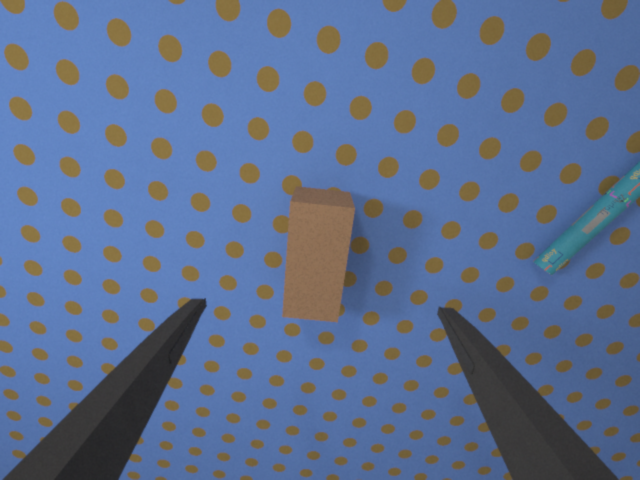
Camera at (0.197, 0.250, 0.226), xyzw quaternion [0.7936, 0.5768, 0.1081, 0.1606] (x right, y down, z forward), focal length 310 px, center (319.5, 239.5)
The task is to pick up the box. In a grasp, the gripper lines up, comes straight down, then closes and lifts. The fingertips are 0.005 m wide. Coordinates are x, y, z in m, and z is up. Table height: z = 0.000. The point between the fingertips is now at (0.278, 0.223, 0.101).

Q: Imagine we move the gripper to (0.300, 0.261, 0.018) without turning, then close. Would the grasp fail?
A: Yes

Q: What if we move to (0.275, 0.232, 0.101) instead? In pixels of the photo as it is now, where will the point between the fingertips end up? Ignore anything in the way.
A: (338, 297)

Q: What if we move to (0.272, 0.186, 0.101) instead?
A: (245, 316)

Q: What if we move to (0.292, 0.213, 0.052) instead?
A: (314, 283)

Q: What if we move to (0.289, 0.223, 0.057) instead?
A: (328, 279)
